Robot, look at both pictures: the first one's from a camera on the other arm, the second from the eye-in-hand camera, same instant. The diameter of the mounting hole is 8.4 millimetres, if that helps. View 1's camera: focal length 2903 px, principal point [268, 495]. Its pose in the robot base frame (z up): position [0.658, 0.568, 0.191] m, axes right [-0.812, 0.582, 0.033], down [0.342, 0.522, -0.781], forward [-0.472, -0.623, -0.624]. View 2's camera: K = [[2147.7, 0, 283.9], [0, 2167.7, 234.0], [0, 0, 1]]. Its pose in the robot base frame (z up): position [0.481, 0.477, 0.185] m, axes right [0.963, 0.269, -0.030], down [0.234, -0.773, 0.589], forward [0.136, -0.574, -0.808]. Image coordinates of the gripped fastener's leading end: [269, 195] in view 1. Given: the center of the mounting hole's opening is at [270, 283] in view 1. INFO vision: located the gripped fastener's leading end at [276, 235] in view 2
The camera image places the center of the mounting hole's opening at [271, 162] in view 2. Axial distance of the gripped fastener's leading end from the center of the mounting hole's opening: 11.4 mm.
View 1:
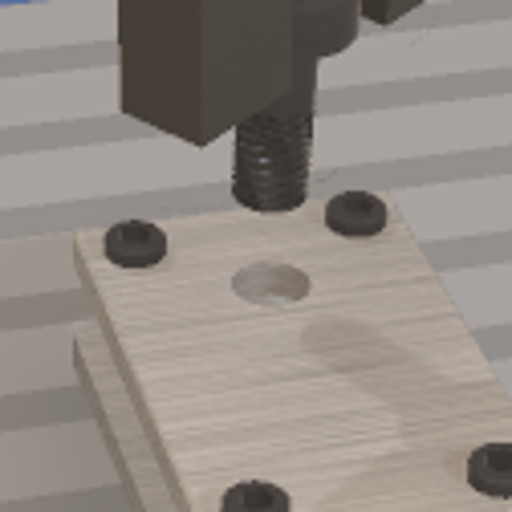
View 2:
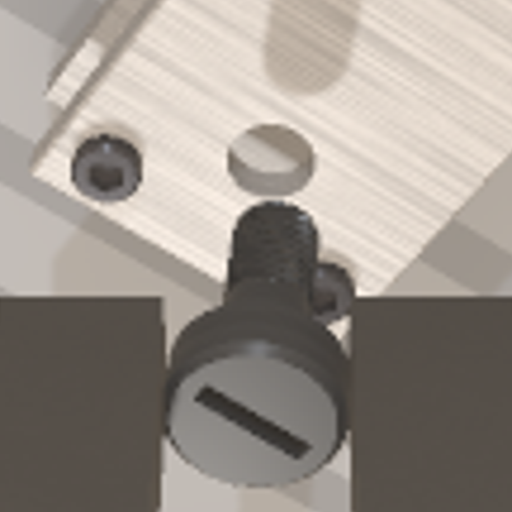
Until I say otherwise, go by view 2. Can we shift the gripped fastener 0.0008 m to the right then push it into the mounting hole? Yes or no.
No. That move goes the wrong way. Swing the gripped fastener's back end 2° to the right, pivoting on its tip. Move the gripped fastener 0.0008 m to the left. Then push it straight in.
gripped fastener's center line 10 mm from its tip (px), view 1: [275, 109]
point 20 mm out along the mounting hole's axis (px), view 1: [277, 119]
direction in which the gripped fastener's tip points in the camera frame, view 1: [-0.06, 0.80, 0.60]
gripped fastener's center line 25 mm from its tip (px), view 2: [253, 417]
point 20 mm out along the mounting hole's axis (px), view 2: [263, 293]
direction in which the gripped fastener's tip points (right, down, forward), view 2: [0.07, -0.58, 0.81]
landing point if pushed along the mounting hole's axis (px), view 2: [280, 162]
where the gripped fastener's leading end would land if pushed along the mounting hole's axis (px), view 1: [265, 287]
